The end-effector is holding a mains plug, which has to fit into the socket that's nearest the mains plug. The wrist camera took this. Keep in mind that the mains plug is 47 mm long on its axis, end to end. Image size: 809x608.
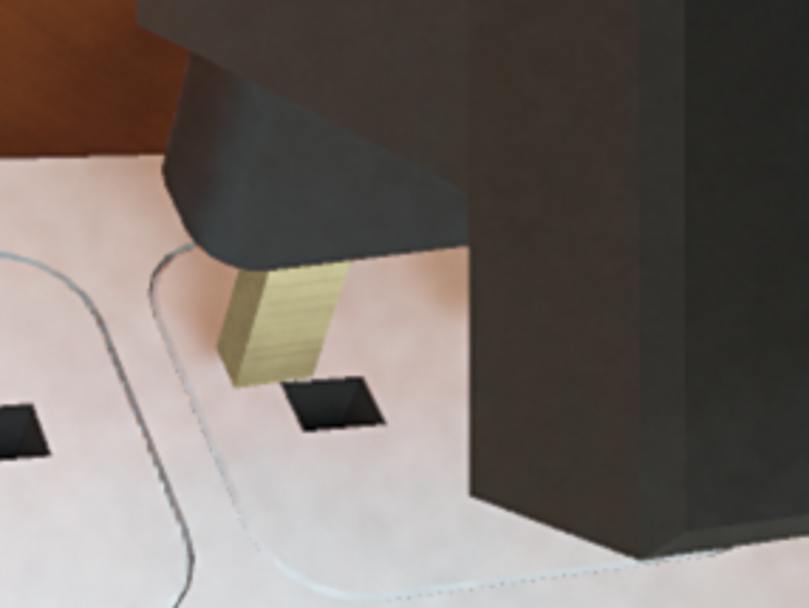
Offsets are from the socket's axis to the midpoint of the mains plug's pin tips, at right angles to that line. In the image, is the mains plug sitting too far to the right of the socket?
No
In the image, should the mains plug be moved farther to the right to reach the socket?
Yes
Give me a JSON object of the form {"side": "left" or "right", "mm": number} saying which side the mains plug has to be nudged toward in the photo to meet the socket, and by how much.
{"side": "right", "mm": 5.6}
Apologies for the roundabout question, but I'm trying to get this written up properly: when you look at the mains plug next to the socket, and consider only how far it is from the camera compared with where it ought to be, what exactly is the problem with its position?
It's too close to the camera
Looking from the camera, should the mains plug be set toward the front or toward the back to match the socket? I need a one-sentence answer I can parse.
It should be set toward the back.
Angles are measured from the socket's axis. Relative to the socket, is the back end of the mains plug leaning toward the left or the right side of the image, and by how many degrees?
Toward the left side, 4 degrees
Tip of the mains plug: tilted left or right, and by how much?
Right by 4°
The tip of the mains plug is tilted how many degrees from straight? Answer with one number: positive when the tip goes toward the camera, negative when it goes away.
-3°
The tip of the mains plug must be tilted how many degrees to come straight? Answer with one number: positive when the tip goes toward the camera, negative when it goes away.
+3°
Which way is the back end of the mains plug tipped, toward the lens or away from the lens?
Toward the lens
